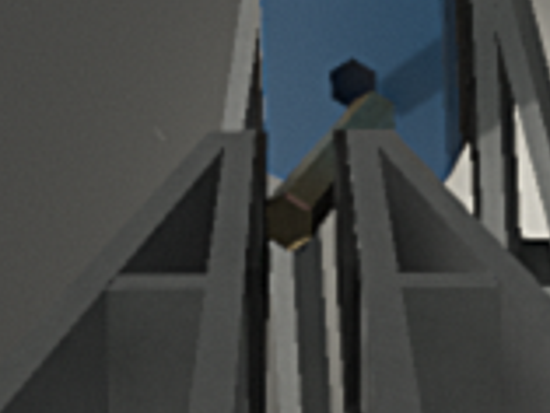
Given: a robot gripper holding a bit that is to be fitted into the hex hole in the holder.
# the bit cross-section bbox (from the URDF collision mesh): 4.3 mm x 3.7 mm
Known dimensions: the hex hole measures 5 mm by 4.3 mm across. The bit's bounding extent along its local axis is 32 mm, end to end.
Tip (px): (374, 114)
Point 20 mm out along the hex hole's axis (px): (302, 141)
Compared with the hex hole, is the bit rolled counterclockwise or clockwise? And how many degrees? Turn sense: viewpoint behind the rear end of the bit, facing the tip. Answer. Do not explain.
0°
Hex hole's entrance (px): (353, 85)
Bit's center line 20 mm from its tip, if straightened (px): (326, 175)
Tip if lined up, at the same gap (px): (348, 90)
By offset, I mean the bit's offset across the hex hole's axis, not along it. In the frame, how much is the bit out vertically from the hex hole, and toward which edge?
1.9 mm, toward the bottom edge
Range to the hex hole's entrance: 16.0 cm
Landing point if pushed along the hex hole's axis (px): (379, 107)
